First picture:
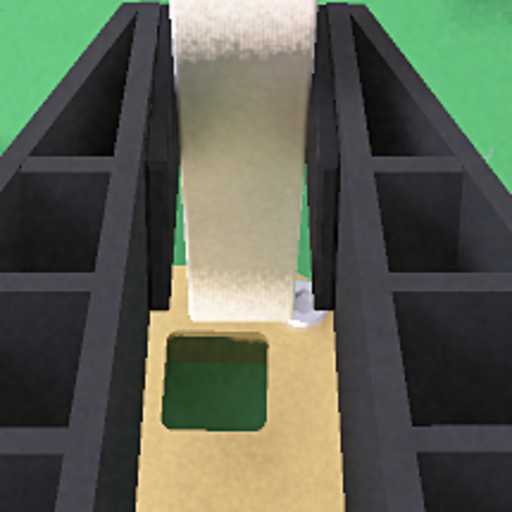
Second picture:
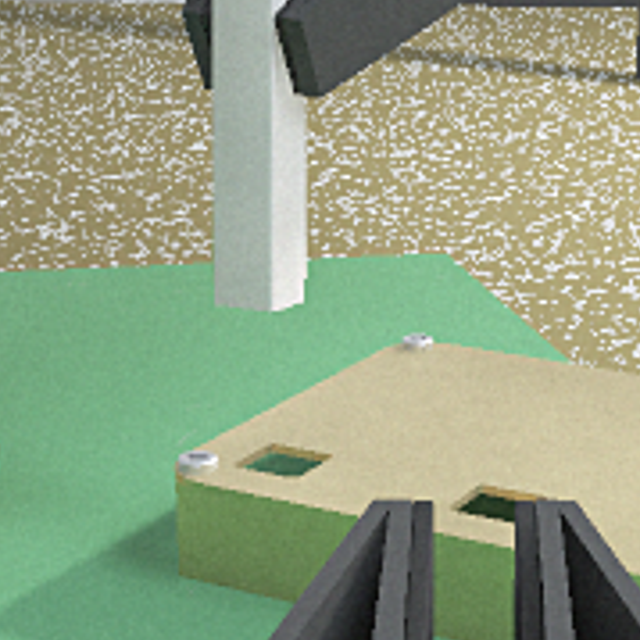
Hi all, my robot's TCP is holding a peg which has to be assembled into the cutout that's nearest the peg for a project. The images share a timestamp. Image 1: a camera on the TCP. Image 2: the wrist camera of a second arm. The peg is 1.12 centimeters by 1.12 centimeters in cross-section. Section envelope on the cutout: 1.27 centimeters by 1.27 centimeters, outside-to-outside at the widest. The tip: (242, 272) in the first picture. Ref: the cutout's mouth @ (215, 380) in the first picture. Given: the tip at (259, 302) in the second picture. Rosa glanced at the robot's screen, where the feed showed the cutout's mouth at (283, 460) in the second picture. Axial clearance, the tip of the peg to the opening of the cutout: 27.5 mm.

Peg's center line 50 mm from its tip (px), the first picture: (243, 39)
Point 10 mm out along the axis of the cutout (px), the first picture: (213, 346)
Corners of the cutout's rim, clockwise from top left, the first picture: (167, 330), (268, 332), (266, 432), (160, 429)
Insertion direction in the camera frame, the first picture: [-0.02, 0.63, 0.78]
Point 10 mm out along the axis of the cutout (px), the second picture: (282, 404)
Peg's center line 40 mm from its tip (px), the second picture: (260, 54)
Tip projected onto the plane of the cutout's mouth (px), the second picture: (262, 458)
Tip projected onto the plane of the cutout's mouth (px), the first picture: (244, 372)

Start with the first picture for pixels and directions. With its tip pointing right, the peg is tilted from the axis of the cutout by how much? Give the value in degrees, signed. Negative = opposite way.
-1

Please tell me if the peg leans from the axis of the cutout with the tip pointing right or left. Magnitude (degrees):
Left, 1°

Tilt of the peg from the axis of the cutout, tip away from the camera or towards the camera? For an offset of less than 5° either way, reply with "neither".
neither

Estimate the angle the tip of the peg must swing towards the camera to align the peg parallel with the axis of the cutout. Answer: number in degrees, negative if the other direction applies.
4

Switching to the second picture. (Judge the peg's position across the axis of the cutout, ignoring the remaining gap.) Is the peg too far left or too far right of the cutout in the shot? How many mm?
Left, 3.5 mm

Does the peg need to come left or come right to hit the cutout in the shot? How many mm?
Right, 3.5 mm
